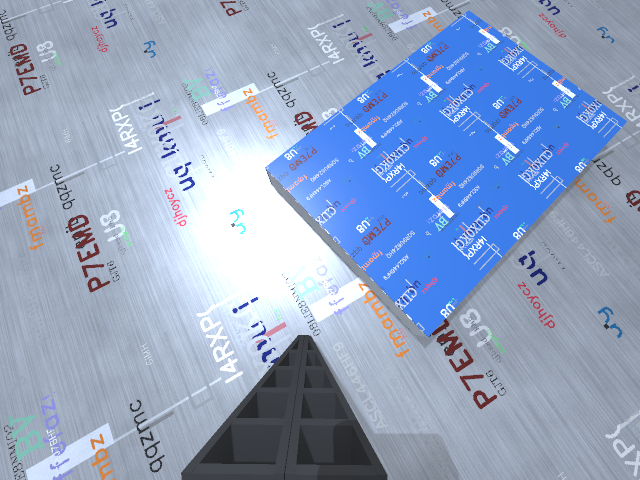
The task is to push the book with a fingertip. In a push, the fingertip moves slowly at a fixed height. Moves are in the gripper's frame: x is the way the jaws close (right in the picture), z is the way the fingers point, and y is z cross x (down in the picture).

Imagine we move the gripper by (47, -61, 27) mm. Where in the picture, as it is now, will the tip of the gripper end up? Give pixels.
(377, 242)

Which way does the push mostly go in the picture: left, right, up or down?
up

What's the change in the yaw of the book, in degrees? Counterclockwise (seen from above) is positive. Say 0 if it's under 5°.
0

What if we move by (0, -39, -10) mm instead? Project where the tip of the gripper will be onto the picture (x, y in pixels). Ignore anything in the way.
(303, 292)
